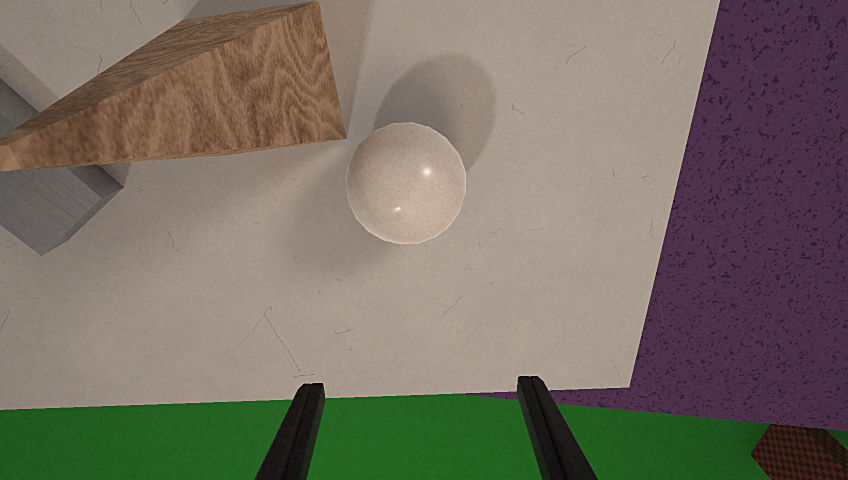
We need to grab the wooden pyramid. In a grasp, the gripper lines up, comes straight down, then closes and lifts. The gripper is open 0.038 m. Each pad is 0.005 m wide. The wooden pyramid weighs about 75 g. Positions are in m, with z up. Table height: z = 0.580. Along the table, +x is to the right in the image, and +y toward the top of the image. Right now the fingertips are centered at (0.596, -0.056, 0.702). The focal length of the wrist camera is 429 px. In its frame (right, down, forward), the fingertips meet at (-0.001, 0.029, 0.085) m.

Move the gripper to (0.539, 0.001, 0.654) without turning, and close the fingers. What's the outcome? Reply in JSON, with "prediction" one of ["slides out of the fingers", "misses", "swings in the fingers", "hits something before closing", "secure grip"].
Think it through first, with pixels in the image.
Open fingertips: (98, 65) and (256, 62)
Their height above the table: 0.074 m
Way in: clear.
The fingers overlap it by 0.022 m from their tips.
Width at the pads: 0.023 m
Once gripped, the pads press on it about 10° from head-on.
Weight: about 75 g
Center of mass: (239, 91), 0.010 m horizontally from the middle of where it's gripped
The pads can hold that.
Answer: {"prediction": "secure grip"}

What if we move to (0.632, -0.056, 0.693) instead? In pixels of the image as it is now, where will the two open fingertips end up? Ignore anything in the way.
(498, 354) and (669, 348)

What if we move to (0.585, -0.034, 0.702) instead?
(245, 293) and (462, 286)

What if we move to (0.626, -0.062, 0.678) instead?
(462, 334) and (609, 330)
